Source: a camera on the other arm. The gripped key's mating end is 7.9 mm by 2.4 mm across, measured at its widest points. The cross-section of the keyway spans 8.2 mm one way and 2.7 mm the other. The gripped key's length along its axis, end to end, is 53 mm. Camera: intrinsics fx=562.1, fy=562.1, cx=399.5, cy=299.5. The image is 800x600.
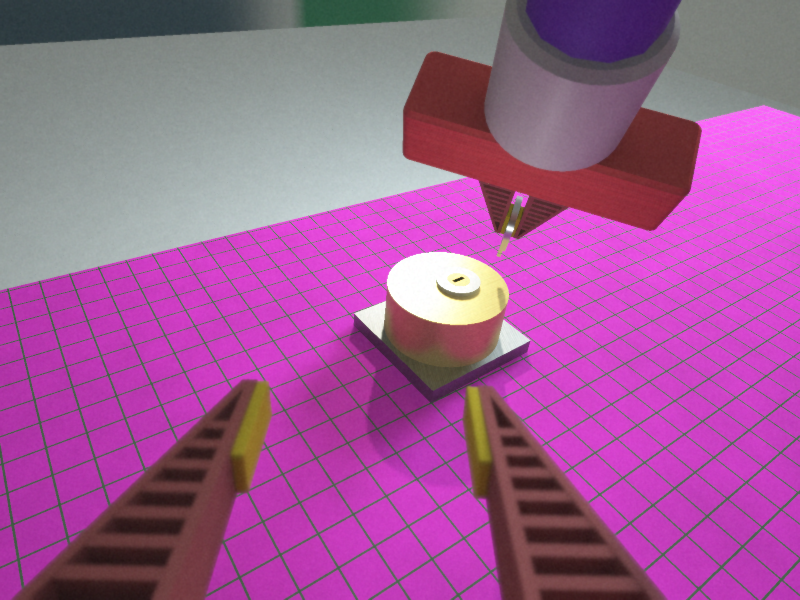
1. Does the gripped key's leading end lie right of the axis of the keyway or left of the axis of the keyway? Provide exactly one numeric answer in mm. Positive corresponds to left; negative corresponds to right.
-21

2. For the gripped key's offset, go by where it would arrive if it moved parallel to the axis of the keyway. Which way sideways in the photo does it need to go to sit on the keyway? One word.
left

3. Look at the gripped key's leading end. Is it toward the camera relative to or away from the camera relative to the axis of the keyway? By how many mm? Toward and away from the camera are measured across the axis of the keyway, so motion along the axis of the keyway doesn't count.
away, 22 mm

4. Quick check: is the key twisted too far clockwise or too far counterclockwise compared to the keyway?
counterclockwise

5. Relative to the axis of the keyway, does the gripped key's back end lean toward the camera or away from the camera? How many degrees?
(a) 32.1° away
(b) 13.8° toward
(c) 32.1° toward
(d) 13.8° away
c

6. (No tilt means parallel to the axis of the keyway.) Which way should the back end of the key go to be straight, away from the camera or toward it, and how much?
Away from the camera, 32.1 degrees.

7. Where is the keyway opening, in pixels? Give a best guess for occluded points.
(458, 279)

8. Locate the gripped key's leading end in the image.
(498, 254)

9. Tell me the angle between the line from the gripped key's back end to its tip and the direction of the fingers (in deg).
0.0°

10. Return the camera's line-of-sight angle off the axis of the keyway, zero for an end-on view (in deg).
55.6°

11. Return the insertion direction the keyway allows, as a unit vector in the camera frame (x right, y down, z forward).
[-0.08, 0.79, 0.61]

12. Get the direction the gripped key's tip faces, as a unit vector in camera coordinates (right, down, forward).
[0.00, 0.35, 0.94]

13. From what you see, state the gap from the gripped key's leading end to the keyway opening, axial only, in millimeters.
9 mm

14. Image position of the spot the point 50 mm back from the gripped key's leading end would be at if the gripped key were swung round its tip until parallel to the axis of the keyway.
(515, 178)

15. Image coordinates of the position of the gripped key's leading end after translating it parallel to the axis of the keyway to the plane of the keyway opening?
(496, 266)

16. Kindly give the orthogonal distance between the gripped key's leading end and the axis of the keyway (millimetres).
30 mm
